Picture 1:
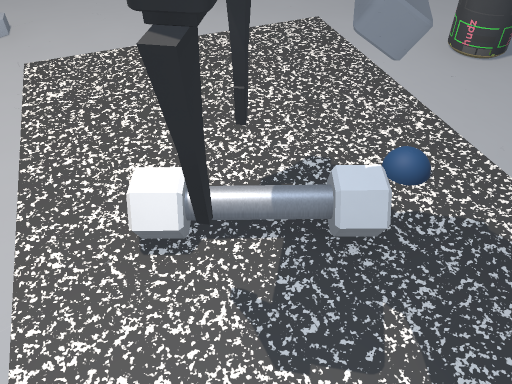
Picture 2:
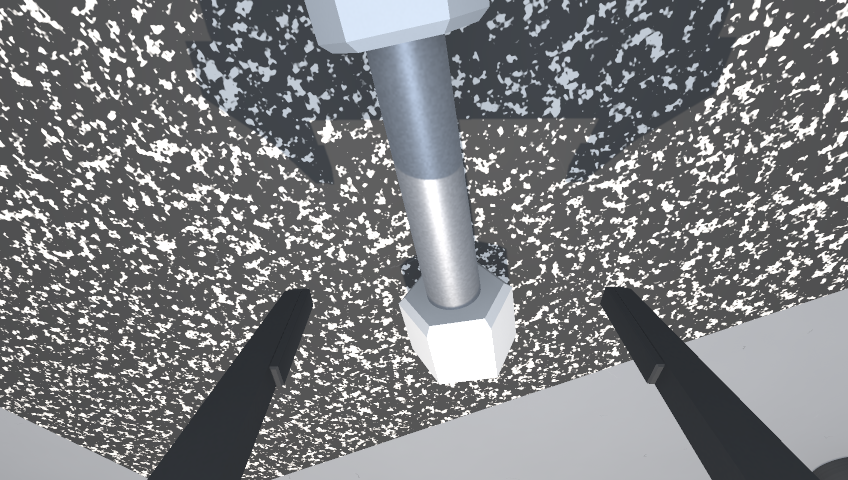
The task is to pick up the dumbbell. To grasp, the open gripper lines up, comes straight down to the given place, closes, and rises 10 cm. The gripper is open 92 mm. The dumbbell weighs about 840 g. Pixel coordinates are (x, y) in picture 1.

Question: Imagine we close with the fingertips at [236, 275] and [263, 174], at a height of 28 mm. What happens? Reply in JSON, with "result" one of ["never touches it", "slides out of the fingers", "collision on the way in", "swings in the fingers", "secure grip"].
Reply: {"result": "slides out of the fingers"}
